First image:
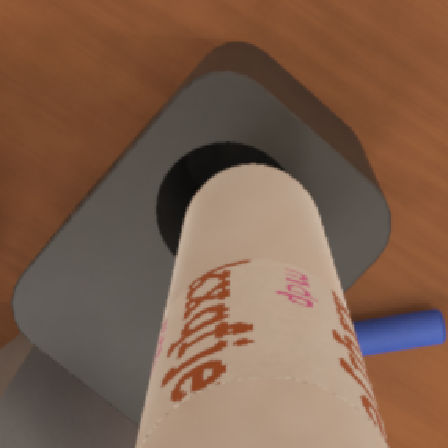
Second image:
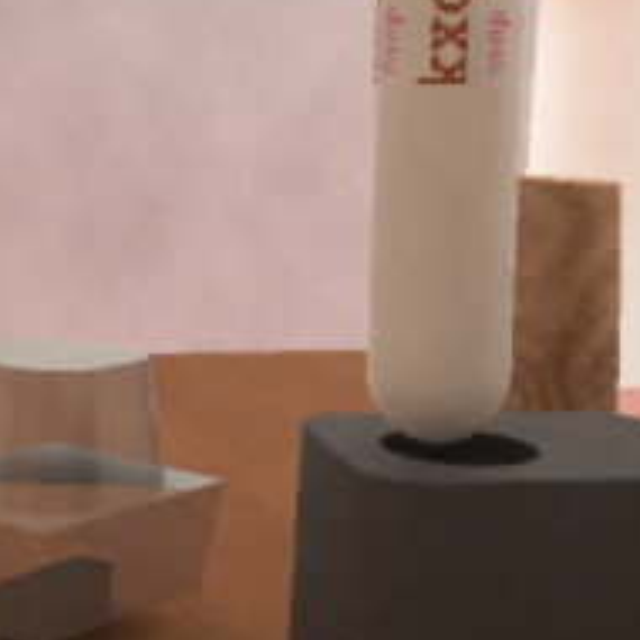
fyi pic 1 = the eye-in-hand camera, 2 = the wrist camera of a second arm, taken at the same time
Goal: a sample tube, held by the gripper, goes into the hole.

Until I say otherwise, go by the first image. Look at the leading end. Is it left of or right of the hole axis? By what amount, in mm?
right, 4.0 mm
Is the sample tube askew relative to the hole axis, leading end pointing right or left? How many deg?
left, 2°
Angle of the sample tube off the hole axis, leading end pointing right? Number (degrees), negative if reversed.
-2
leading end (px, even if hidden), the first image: (251, 213)
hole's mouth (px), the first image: (227, 212)
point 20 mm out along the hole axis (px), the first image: (219, 252)
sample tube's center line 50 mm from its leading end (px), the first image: (257, 345)
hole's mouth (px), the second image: (459, 446)
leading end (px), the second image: (436, 440)
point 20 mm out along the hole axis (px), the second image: (469, 310)
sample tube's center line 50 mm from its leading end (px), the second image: (446, 98)
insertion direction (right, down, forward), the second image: [-0.06, 0.99, 0.08]
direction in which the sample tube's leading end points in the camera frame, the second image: [-0.03, 1.00, 0.06]
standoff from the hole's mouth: 0.2 mm
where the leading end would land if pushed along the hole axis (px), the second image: (436, 442)
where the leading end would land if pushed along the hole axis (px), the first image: (251, 213)
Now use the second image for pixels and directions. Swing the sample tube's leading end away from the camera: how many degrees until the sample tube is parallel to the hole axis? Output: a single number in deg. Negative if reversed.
+1
